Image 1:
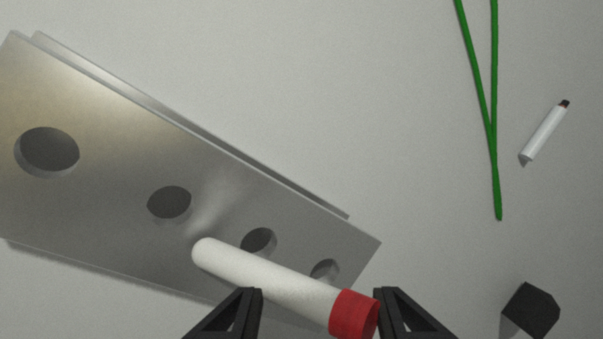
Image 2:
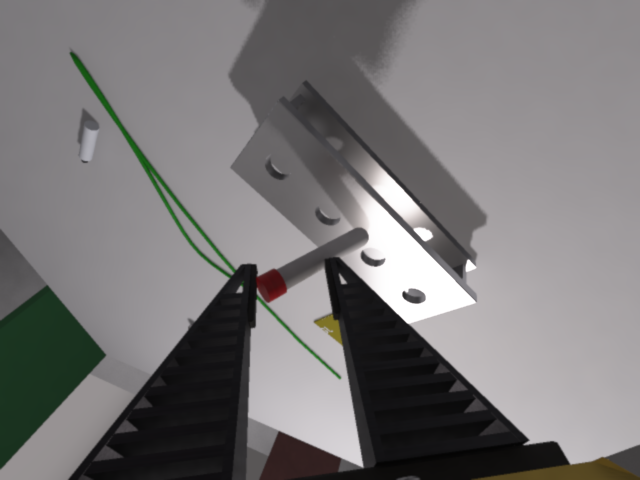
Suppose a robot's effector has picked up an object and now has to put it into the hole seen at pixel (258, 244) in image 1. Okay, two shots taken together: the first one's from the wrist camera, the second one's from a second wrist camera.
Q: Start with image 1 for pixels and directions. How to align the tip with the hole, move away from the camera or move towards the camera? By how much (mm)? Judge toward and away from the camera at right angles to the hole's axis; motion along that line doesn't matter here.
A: away, 9 mm

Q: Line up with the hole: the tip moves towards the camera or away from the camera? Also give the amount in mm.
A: away, 9 mm

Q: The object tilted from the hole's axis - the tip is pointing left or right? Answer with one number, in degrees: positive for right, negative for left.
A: -31

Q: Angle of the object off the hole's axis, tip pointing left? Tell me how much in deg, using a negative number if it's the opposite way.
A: 31

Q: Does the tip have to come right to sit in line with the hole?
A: yes

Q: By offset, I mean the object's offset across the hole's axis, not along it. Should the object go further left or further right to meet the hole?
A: right

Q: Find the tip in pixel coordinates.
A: [197, 248]

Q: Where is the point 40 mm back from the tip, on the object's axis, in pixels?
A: [327, 306]

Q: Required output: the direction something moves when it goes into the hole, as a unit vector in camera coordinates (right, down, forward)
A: [-0.42, -0.33, 0.85]

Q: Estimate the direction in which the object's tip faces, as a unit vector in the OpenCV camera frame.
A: [-0.84, -0.19, 0.52]

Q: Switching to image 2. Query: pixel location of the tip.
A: [366, 233]

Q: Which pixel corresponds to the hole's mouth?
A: [327, 214]

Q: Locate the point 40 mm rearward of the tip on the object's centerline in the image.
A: [285, 277]

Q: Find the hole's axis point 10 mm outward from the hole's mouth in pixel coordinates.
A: [319, 228]

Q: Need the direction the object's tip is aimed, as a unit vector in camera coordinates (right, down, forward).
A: [0.78, -0.40, 0.47]

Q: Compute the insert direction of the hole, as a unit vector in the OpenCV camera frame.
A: [0.33, -0.62, 0.71]

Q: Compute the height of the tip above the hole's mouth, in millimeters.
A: 1 mm

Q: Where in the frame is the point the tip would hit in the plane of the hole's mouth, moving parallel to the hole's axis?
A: [366, 232]

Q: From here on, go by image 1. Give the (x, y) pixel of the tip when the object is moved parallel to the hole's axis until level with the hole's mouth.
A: [196, 247]
